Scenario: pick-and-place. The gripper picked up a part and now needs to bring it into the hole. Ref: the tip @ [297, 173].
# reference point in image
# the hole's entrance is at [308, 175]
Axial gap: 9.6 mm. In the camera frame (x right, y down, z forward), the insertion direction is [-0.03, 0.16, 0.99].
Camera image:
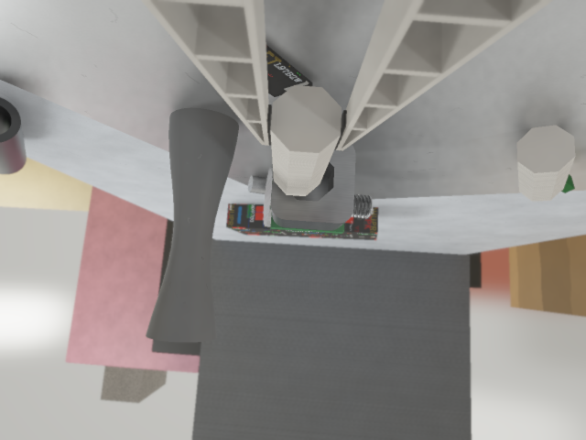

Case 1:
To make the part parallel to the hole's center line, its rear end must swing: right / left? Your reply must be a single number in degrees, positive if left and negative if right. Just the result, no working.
0.1
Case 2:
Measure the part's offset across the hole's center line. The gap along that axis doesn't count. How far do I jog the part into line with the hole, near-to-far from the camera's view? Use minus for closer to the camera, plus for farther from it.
+3 mm
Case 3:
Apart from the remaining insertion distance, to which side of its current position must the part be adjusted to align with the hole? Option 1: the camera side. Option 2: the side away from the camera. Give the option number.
2
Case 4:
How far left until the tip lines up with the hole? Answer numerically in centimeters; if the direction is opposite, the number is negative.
-0.7
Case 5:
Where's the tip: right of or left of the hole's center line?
left
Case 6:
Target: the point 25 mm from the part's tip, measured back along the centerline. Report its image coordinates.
[299, 159]
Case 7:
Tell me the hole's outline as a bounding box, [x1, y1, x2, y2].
[283, 151, 334, 201]
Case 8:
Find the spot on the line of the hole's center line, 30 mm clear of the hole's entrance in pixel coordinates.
[313, 159]
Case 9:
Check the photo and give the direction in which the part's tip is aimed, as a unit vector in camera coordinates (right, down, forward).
[-0.03, 0.16, 0.99]
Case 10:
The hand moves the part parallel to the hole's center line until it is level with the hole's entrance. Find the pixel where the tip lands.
[296, 177]
